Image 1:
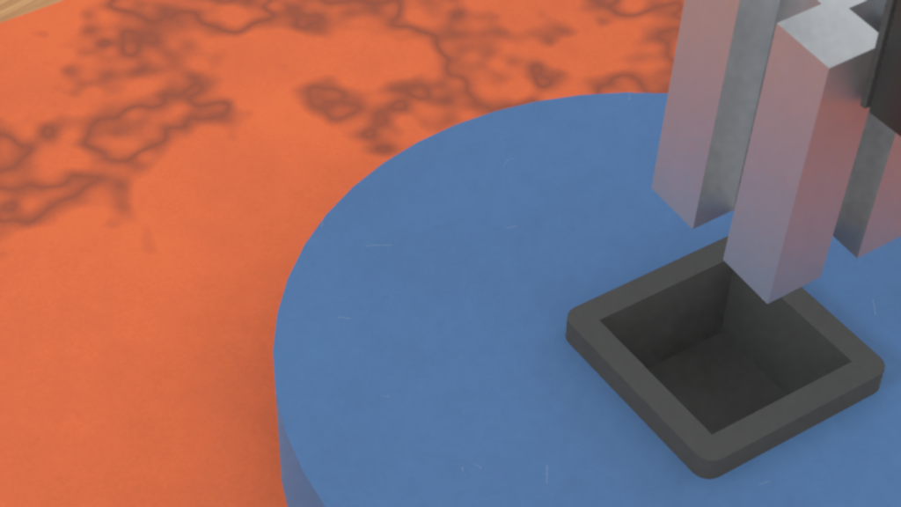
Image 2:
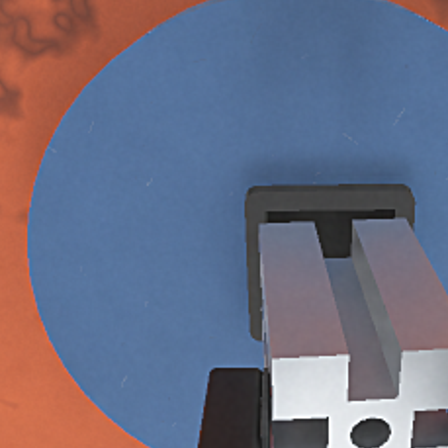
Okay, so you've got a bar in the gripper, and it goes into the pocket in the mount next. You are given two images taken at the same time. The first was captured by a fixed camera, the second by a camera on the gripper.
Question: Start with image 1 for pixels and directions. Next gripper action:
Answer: Swing the bar's tail end 3° further from the camera, pivoting on its tip. Shift the bar 4.7 mm to the left and 6.8 mm nearer to the camera. Then guide it straight in.
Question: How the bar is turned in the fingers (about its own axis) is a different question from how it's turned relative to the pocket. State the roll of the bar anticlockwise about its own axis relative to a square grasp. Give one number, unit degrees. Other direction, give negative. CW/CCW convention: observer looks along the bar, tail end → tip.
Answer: 0
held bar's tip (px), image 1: (778, 210)
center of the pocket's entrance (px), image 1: (724, 340)
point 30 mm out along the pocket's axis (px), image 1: (748, 212)
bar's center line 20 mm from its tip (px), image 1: (800, 121)
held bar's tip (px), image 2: (332, 286)
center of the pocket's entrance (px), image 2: (329, 269)
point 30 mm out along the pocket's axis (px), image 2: (338, 330)
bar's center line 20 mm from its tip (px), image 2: (345, 336)
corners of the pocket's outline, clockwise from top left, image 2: (265, 211), (395, 209), (389, 323), (268, 325)
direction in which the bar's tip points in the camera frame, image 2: [-0.05, -0.44, 0.89]
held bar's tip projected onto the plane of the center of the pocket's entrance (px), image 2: (325, 238)
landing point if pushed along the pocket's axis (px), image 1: (756, 319)
